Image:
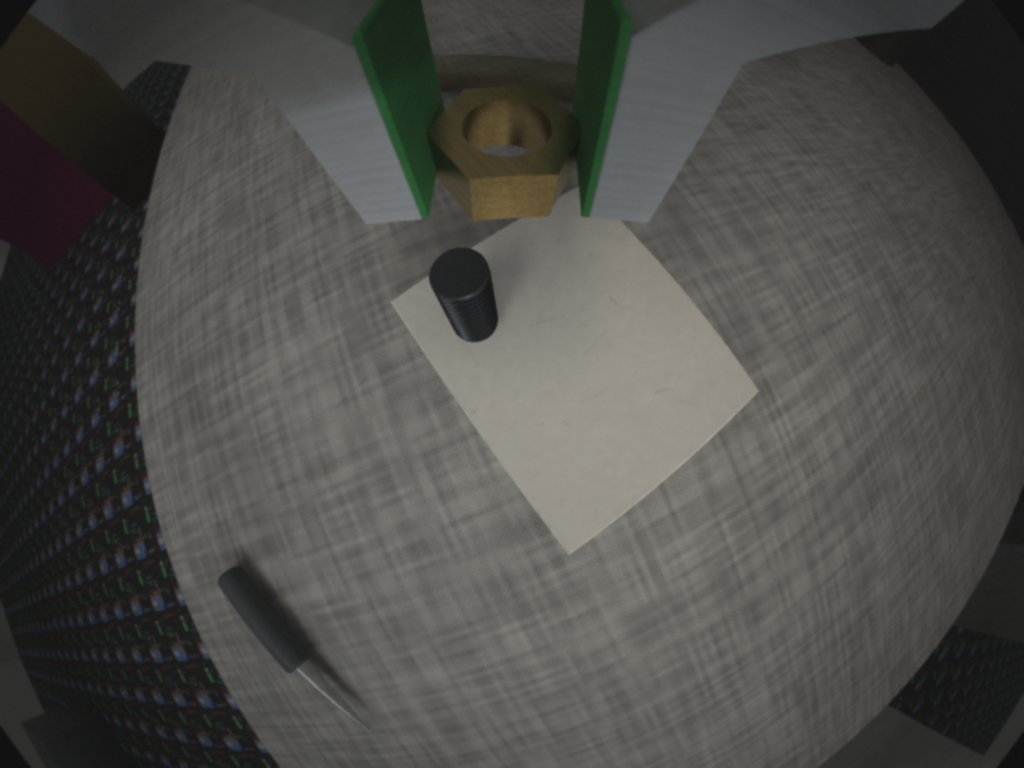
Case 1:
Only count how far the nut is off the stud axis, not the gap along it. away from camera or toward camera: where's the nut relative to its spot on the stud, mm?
away from camera, 7.2 mm
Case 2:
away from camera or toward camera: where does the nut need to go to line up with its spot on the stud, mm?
toward camera, 7.2 mm
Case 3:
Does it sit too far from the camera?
Yes.
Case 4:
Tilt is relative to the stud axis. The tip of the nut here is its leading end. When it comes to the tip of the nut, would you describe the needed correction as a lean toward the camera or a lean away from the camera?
Toward
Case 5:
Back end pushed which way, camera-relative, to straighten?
Away from the camera.
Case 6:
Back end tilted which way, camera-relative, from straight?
Toward the camera.
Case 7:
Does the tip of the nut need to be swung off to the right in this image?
Yes.
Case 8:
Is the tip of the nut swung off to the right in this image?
No.
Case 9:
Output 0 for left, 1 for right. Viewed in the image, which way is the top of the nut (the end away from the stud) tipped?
1
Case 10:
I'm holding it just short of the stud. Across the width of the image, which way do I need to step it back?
To the left.
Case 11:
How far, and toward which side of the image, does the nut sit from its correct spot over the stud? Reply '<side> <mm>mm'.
right 11.0mm
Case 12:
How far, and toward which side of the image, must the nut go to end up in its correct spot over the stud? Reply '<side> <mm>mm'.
left 11.0mm
